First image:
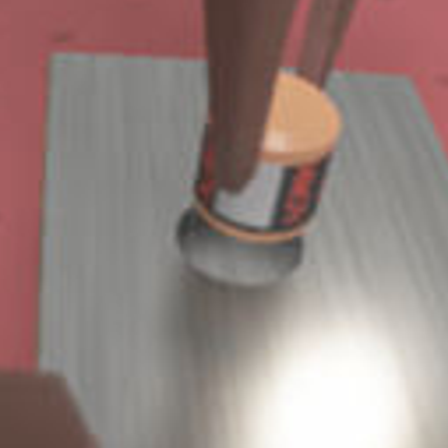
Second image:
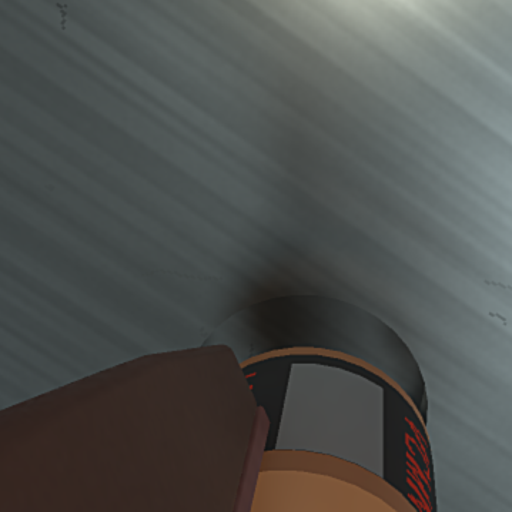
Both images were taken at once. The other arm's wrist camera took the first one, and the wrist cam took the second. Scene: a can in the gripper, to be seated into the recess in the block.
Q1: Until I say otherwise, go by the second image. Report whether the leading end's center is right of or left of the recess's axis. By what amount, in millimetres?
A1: Right, 0.8 mm
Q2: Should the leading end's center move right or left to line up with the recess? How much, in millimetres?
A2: Left, 0.8 mm
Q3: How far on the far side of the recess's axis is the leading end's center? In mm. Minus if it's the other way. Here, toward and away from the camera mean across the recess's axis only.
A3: -0.4
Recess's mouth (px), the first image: [240, 238]
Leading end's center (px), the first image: [252, 207]
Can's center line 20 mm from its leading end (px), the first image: [273, 114]
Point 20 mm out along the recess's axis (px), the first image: [260, 150]
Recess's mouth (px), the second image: [305, 409]
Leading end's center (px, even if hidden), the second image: [308, 450]
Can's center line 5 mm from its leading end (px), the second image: [303, 482]
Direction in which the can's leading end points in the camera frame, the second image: [0.00, -0.25, 0.97]
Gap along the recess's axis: 7.9 mm
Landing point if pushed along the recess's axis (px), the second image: [314, 406]
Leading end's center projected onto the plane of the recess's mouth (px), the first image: [245, 240]
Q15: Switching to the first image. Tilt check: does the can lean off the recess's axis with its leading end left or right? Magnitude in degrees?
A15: 0.0 degrees
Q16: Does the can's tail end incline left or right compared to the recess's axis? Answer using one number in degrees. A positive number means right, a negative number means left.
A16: 0.0
